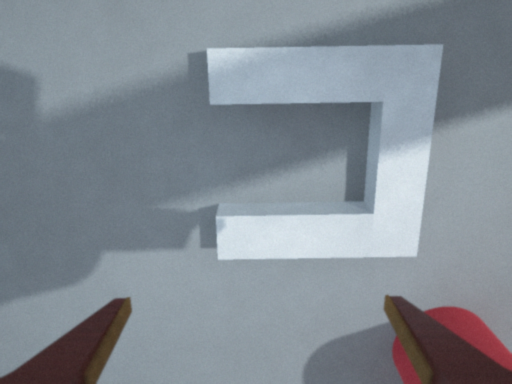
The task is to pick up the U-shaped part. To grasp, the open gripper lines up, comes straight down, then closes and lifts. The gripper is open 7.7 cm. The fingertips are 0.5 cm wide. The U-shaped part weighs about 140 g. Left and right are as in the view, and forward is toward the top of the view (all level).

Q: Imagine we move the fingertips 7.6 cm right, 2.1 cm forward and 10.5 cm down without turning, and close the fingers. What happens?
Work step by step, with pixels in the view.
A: Open fingertips: (324, 158) and (466, 157)
Their height above the table: 1.2 cm
Way in: clear.
The fingers overlap it by 0.9 cm from their tips.
Width at the pads: 2.5 cm
Once gripped, the pads press on it head-on.
Weight: about 140 g
Center of mass: (334, 156), 3.6 cm horizontally from the middle of where it's gripped
The pads can hold that.
Answer: It's held firmly, and lifts cleanly.

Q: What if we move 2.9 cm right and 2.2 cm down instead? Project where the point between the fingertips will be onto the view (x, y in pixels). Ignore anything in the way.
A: (337, 267)

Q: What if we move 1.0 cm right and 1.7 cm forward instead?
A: (292, 251)

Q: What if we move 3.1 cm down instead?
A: (256, 254)

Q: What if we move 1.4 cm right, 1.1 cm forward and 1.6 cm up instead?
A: (311, 302)

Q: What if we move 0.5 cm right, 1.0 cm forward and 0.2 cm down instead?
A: (275, 269)

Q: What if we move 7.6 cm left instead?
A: (8, 302)

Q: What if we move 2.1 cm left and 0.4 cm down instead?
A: (190, 295)

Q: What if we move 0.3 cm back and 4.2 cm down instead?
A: (257, 250)
